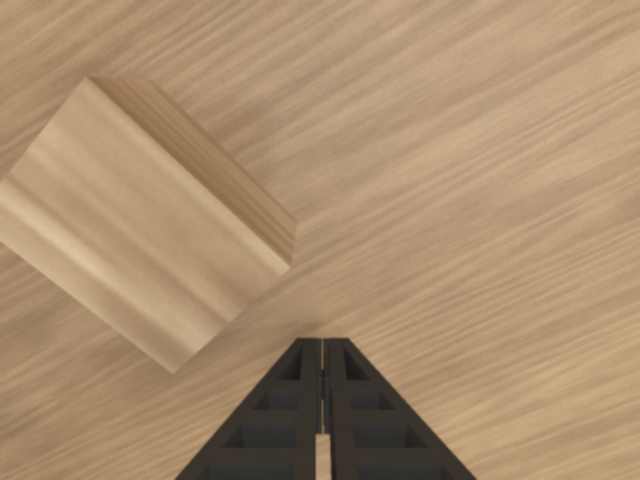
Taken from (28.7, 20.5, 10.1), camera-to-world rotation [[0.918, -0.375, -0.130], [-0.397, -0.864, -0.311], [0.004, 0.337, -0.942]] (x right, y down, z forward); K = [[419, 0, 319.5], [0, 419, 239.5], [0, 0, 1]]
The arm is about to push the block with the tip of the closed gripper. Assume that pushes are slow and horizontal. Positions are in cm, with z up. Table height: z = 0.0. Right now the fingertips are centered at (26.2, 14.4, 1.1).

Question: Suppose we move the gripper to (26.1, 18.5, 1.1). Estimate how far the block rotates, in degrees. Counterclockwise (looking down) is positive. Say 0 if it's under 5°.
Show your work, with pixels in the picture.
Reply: The push goes from (322, 363) to (247, 222).
In the picture, it goes mostly up.
The center of mass is at (162, 220). Projected to the push's height, it's at (168, 215).
The push's line passes right of the center of mass.
Pushing up, right of the center of mass, turns it counterclockwise.
Answer: 25
